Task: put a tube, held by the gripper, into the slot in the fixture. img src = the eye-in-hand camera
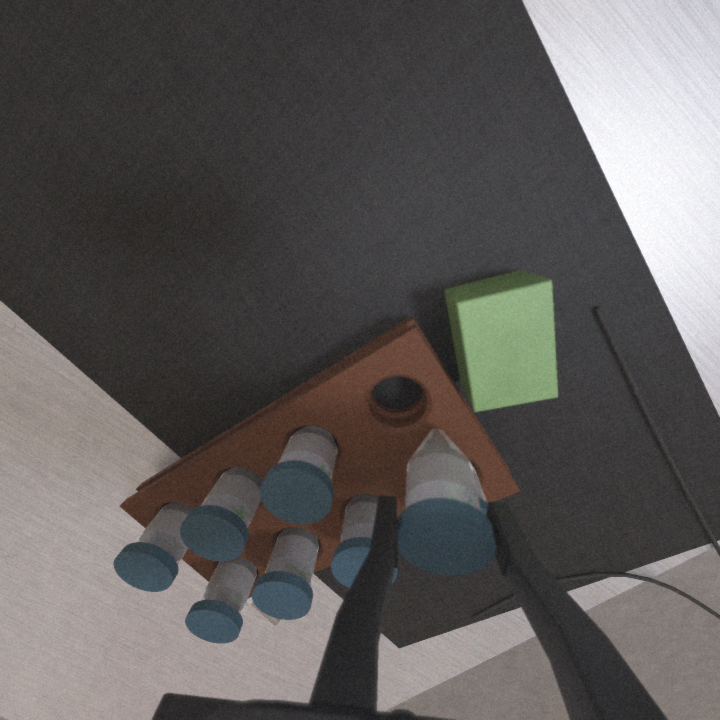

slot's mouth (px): (397, 405)
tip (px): (436, 433)
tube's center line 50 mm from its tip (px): (443, 525)
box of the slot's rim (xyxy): [368, 378, 427, 429]
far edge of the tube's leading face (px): (437, 439)
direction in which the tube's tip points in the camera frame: [0.17, -0.44, 0.88]
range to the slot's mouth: 15.7 cm
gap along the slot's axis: 3 mm
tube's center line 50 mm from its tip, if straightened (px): (456, 519)
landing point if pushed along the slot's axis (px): (436, 430)

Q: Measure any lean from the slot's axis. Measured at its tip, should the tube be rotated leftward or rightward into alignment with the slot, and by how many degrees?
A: Leftward, 6°

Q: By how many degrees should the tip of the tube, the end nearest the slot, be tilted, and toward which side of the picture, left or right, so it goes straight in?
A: 6° to the left

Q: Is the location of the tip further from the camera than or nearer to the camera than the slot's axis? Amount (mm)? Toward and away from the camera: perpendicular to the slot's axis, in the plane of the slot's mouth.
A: further, 17 mm

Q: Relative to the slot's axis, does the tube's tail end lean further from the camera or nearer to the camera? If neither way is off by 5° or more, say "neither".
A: neither

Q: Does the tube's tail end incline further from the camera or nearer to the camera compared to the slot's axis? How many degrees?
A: further, 3°
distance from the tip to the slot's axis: 24 mm
